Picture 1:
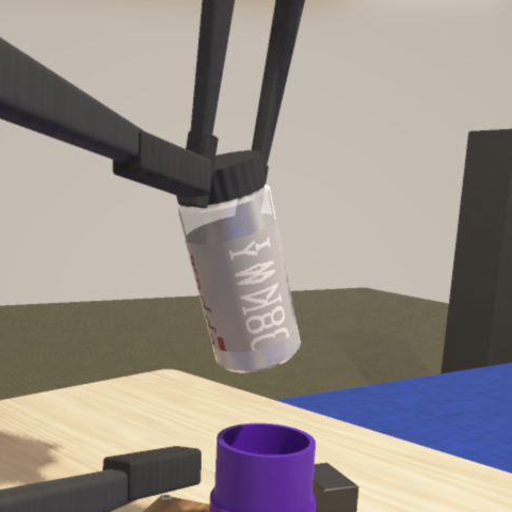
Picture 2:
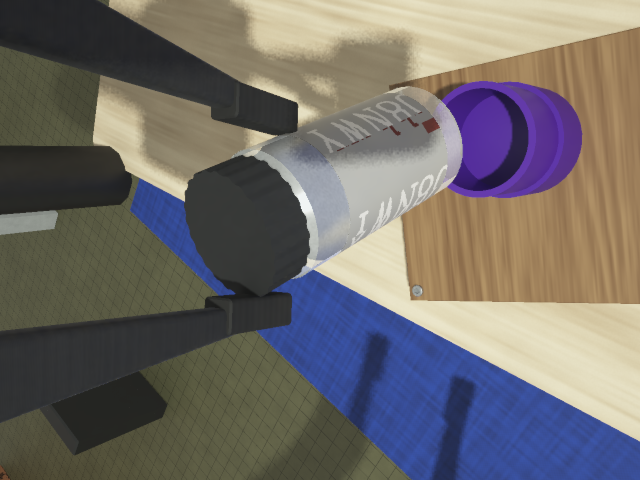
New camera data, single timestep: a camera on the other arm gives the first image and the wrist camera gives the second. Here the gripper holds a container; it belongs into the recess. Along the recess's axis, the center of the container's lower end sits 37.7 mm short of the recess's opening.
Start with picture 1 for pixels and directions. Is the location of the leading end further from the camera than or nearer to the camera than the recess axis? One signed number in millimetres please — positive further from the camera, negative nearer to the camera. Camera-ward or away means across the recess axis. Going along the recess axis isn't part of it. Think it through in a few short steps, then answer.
Picture 1: leading end at (258, 354), recess at (266, 438)
Picture 2: leading end at (417, 140), recess at (477, 140)
Let g be the gap along the axis, d the offset away from picture 1's camera, and s the offset to the right in picture 1
s ≈ -5.3 mm
In picture 1 it looks 36.1 mm out along the axis: 0.94 g + 0.34 d = 36.1
In picture 2 it looks 0.5 mm across the axis (down is positive): -0.9 d - 0.43 s = 0.5
Solving: g = 37.7 mm, d = 2.0 mm
So: 2.0

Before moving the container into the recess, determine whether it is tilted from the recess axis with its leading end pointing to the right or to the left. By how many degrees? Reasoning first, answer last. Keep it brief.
Leading end at (258, 354)
50 mm back along its center line: (233, 244)
If it were straight, that would be at (265, 237)
The difference has a component of 30.1 px to the left
At about 2.44 px/mm, that's 30.1 / 2.44 = 12.3 mm
Its back end leans asin(12.3 / 50) = 14° that way, so its leading end points to the right
So: Right, 14°

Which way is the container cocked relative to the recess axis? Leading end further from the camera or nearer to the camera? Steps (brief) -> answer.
If it were straight, the container would be seen about 77° from end-on
It's seen about 65° from end-on
Its back end leans 77 - 65 = 12° nearer to the camera, so its leading end points further from the camera
So: Further
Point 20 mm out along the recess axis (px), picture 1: (268, 395)
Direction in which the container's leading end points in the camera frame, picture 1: [0.22, 0.89, 0.41]
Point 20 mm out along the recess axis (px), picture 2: (455, 139)
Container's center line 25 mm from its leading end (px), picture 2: (371, 163)
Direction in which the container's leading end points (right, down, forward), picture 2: [0.68, -0.39, 0.62]
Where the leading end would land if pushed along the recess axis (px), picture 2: (463, 141)
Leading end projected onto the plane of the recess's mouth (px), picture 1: (254, 436)

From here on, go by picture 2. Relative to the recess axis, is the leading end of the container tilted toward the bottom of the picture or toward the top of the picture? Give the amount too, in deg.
Up, 17°
